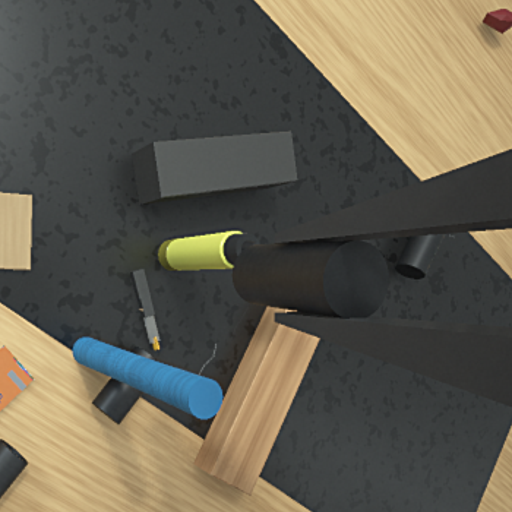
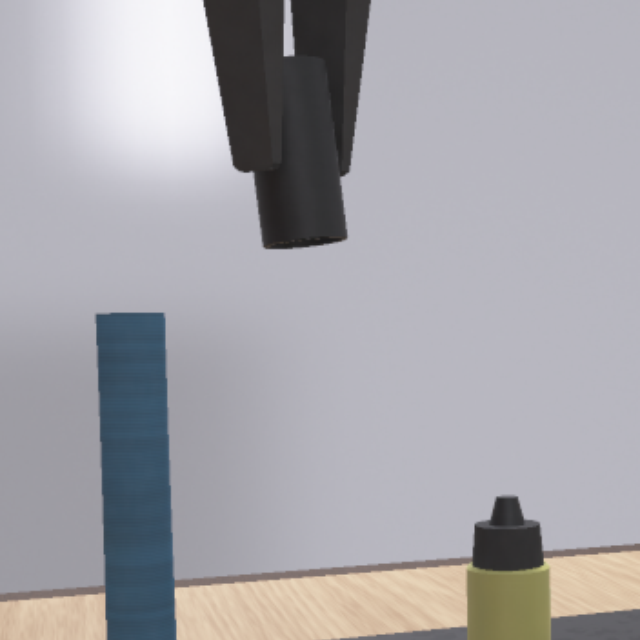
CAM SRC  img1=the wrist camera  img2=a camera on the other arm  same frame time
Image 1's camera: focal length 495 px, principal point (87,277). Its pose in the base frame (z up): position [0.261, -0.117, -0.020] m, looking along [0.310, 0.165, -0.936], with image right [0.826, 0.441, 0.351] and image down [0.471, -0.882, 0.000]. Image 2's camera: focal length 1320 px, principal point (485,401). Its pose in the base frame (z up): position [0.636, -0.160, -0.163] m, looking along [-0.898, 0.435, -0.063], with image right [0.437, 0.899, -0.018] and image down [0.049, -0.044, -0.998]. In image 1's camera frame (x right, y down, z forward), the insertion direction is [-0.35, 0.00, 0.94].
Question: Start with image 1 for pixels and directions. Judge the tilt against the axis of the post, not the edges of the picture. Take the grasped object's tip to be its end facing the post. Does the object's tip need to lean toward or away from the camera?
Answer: It needs to lean toward the camera.
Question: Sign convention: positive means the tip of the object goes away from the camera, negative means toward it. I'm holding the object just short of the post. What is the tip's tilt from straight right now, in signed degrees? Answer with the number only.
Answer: 6
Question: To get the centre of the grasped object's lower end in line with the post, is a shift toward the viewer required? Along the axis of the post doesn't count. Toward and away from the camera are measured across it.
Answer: no
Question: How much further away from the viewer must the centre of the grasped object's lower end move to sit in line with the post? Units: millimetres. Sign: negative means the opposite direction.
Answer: 46
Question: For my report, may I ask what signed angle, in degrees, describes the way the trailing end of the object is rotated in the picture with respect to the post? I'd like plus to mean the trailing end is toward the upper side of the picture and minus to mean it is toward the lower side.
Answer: -2°
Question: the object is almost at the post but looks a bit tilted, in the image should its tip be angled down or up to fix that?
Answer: its tip should be angled down.
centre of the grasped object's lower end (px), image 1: (258,274)
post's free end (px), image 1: (256,247)
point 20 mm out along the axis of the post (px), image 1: (289,245)
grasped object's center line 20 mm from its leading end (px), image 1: (301,277)
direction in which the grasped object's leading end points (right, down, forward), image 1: [-0.26, -0.04, 0.97]
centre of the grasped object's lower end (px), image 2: (305,243)
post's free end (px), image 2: (506,496)
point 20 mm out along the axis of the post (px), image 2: (505,403)
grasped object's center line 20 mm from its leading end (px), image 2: (294,153)
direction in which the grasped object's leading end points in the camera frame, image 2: [0.12, 0.99, 0.04]
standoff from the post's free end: 55 mm
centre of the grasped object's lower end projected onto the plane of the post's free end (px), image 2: (312,490)
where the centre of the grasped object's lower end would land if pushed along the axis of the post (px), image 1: (169,275)
